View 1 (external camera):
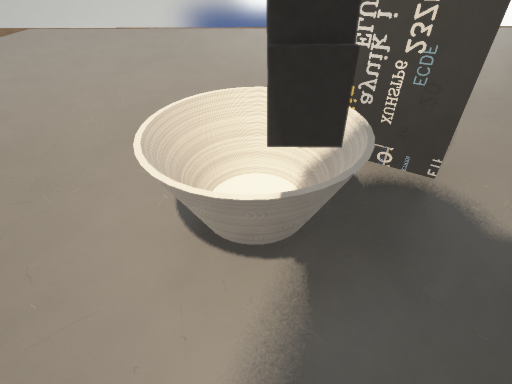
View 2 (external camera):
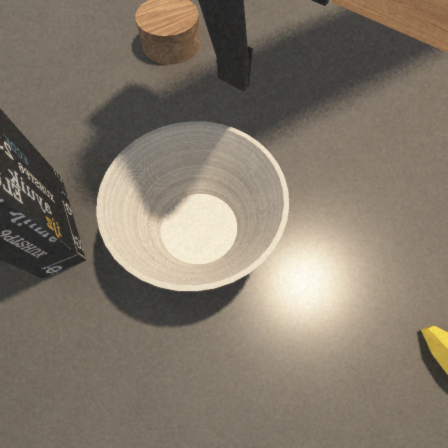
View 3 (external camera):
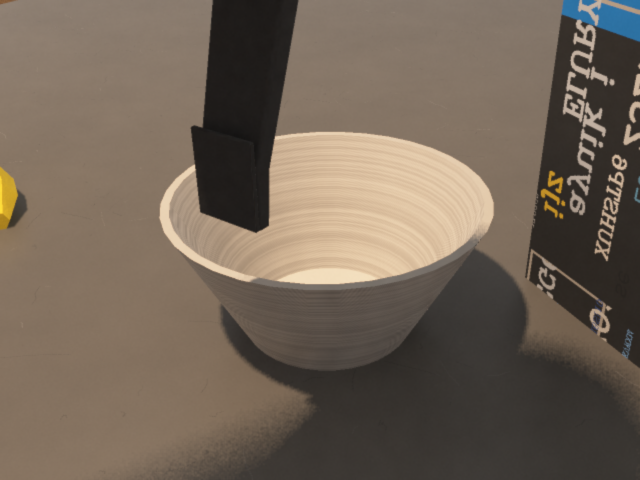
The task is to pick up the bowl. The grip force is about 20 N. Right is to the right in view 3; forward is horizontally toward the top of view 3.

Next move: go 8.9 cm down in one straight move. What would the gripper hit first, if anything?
The bowl
